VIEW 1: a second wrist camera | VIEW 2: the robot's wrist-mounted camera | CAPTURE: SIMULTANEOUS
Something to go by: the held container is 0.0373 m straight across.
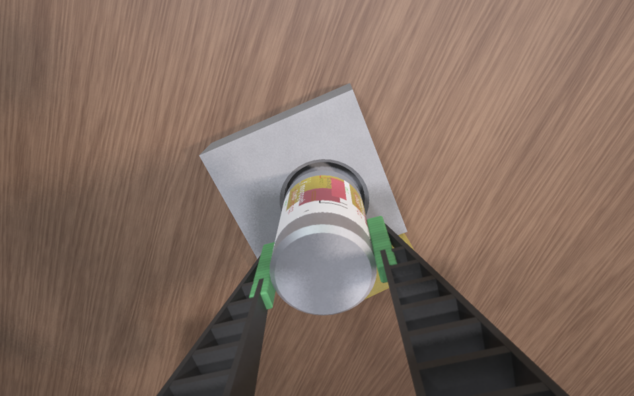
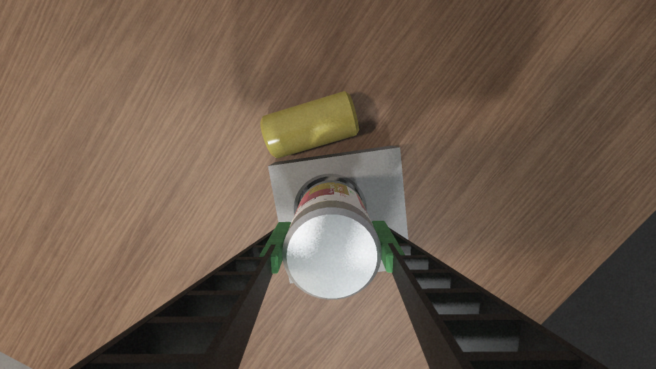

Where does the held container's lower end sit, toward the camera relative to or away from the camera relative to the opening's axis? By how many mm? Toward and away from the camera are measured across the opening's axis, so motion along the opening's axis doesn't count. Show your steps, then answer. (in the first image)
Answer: The first image: leading end at (323, 205), opening at (324, 202)
The second image: leading end at (331, 211), opening at (330, 209)
Let g be the gap along the axis, d the offset away from the first image's camera, and s the offset to the right in the first image
s ≈ -0.5 mm
In the first image it looks 1.9 mm out along the axis: 0.4 g + 0.91 d = 1.9
In the second image it looks 0.9 mm out along the axis: 0.28 g - 0.92 d - 0.29 s = 0.9
Solving: g = 3.9 mm, d = 0.4 mm
Final answer: away, 0.4 mm

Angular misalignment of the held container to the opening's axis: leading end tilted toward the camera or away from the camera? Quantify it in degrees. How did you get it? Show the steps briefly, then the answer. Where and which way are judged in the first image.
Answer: Leading end at (323, 205)
50 mm back along its center line: (323, 262)
If it were straight, that would be at (322, 262)
The difference has a component of 0.5 px toward the camera
At about 2.36 px/mm, that's 0.5 / 2.36 = 0.2 mm
Its tail end leans asin(0.2 / 50) = 0° that way
Final answer: 0°
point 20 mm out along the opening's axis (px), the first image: (324, 220)
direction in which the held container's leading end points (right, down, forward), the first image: [0.02, -0.39, 0.92]
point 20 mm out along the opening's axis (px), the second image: (330, 220)
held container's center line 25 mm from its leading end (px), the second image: (331, 226)
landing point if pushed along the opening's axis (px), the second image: (331, 209)
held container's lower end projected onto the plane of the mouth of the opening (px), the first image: (323, 202)
